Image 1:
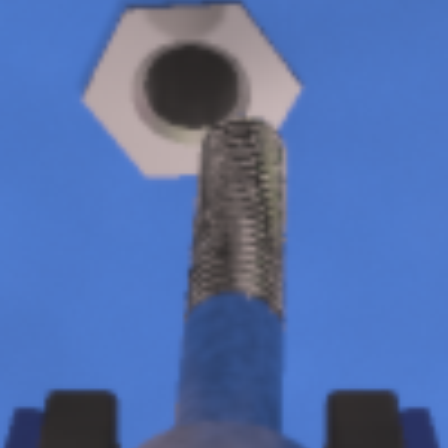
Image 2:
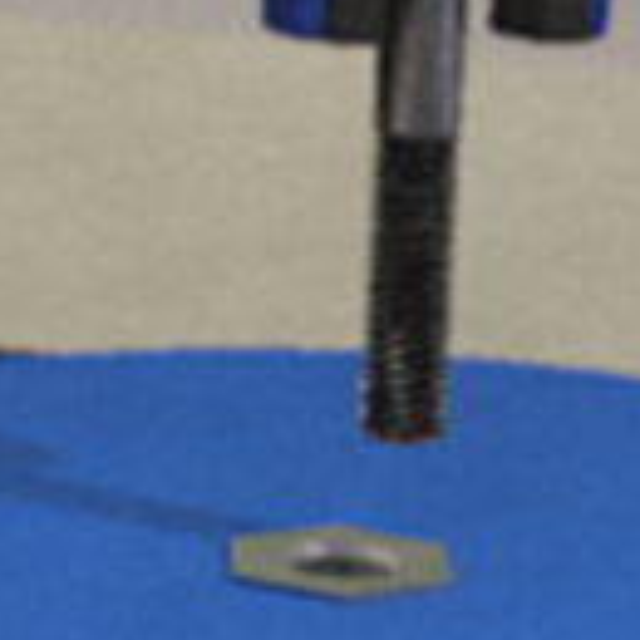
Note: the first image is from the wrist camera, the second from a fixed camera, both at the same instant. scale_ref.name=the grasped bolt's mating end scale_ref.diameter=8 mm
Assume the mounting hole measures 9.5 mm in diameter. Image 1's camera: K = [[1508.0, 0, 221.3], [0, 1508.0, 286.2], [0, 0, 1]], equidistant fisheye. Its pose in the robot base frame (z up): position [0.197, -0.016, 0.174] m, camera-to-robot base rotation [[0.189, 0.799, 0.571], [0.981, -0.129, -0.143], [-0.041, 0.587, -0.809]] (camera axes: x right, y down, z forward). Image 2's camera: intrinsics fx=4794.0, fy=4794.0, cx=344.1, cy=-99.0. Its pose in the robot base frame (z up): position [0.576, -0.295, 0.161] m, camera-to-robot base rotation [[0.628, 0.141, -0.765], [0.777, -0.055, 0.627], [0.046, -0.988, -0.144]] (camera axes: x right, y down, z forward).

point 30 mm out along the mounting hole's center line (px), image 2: [356, 220]
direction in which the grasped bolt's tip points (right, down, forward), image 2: [-0.05, 0.99, 0.14]
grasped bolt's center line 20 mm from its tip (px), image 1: [236, 277]
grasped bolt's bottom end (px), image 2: [401, 436]
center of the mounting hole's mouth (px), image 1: [191, 93]
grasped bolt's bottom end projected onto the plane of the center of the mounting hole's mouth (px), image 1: [246, 95]
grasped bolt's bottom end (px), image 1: [243, 150]
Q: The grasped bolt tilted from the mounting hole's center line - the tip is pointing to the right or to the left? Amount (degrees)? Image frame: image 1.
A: 0°
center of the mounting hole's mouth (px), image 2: [340, 559]
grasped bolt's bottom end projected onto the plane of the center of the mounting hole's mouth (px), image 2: [395, 553]
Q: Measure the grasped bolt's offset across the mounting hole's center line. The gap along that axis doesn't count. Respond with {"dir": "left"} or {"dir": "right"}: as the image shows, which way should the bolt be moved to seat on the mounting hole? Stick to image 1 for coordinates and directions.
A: {"dir": "left"}
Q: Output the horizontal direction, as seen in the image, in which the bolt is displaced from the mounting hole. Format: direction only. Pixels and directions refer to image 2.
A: right
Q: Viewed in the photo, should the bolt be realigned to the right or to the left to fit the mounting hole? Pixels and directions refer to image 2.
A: Left
